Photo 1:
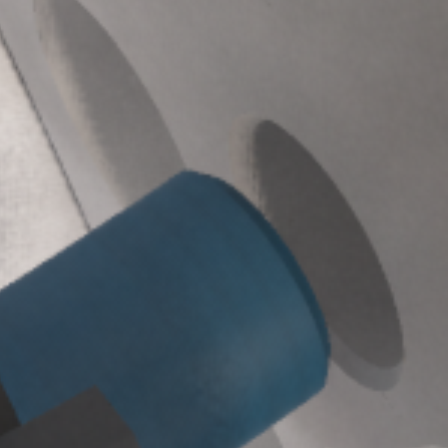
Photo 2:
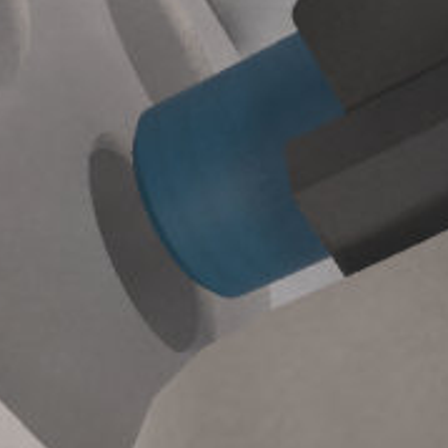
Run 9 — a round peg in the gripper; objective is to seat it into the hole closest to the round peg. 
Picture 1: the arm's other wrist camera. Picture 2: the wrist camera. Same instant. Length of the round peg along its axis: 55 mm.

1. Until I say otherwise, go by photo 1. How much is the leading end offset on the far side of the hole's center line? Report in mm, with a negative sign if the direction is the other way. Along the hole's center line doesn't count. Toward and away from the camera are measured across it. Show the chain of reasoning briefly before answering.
Photo 1: leading end at [261, 273], hole at [312, 254]
Photo 2: leading end at [183, 207], hole at [156, 244]
Let g be the gap along the axis, d the offset away from photo 1's camera, and s the offset downward in photo 1
s ≈ -1.2 mm
In photo 1 it looks 6.2 mm out along the axis: 0.95 g + 0.33 d = 6.2
In photo 2 it looks -3.4 mm across the axis (down is positive): -0.91 d - 0.41 s = -3.4
Solving: g = 5.0 mm, d = 4.3 mm
=> 4.3
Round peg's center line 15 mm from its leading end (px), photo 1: [158, 344]
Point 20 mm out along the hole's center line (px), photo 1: [165, 342]
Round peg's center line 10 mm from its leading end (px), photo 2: [243, 179]
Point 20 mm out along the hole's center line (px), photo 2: [282, 189]
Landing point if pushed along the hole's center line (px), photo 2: [152, 220]
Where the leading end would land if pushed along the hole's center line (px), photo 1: [297, 251]

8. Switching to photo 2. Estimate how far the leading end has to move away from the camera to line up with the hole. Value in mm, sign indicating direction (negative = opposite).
-2.9

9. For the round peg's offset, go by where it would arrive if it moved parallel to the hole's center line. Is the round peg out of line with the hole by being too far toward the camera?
No
